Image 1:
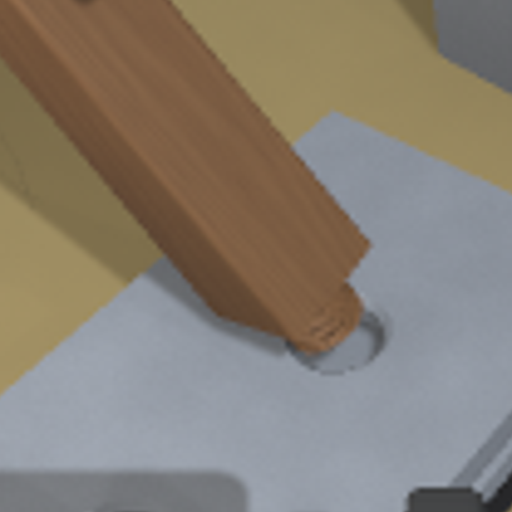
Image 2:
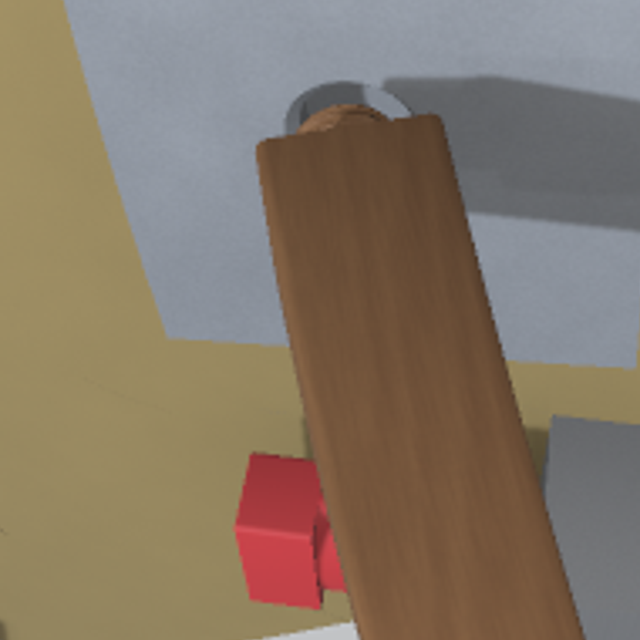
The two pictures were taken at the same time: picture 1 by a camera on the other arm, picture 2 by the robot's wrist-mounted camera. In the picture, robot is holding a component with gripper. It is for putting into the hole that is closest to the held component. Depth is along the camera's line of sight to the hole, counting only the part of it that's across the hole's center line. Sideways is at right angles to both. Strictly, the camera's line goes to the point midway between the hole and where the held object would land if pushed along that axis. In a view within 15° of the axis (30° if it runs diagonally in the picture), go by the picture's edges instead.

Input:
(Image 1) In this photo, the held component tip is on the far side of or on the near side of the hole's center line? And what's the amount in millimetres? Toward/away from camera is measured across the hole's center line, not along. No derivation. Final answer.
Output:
2 mm to the near side
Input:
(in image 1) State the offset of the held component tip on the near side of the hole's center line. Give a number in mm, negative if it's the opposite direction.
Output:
2
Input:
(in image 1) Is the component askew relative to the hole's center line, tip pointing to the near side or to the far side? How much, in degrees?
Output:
7.6 degrees to the near side
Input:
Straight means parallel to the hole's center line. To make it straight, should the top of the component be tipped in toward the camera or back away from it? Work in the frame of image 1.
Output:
It should be tipped 7.6 degrees in toward the camera.
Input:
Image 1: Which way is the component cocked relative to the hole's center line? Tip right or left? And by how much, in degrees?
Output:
20.0 degrees right
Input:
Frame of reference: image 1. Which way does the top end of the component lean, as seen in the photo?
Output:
Left
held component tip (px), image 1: (328, 322)
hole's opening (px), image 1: (338, 331)
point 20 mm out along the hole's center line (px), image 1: (322, 261)
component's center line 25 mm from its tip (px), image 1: (255, 235)
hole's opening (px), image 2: (355, 136)
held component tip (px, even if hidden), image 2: (345, 150)
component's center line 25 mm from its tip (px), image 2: (369, 260)
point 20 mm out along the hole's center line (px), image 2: (327, 242)
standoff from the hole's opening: 5 mm
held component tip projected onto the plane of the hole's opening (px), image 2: (352, 125)
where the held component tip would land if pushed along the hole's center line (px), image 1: (332, 339)
